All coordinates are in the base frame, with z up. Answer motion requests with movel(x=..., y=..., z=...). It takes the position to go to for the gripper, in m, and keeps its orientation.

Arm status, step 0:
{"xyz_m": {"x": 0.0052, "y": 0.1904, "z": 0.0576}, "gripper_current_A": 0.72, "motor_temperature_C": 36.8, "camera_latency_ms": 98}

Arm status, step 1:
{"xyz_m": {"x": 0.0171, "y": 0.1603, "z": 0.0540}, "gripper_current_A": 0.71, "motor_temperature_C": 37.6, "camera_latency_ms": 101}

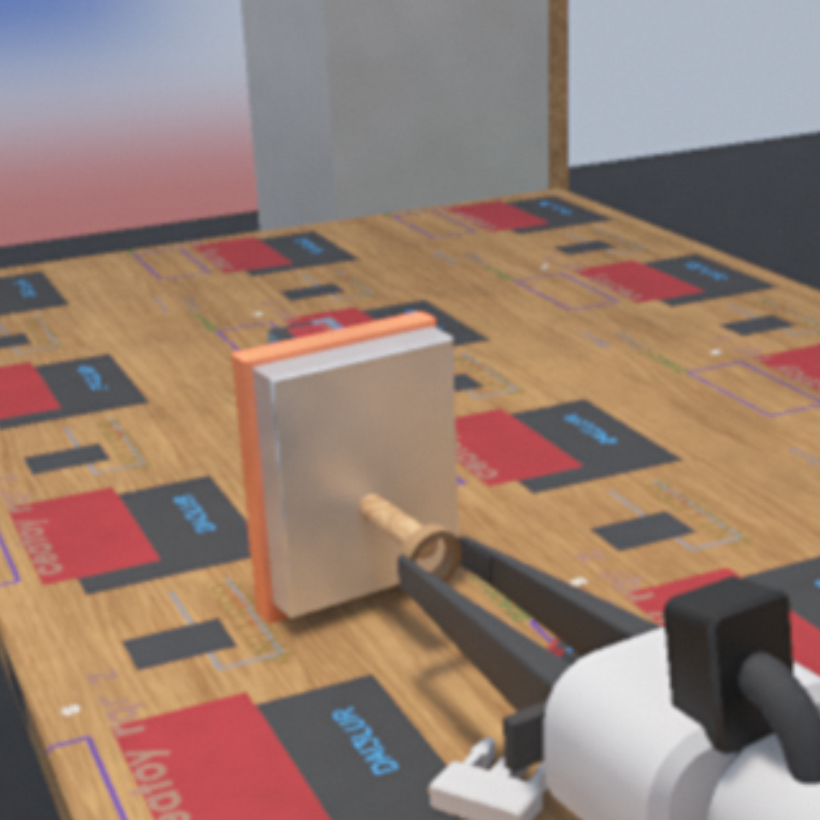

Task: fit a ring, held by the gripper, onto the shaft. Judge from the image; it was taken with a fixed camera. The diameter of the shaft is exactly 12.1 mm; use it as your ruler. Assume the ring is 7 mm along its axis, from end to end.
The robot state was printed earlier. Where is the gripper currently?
{"x": 0.0171, "y": 0.1603, "z": 0.0540}
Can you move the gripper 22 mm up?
movel(x=0.0171, y=0.1603, z=0.0760)
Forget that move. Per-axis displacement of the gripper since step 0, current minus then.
{"x": 0.0119, "y": -0.0301, "z": -0.0036}
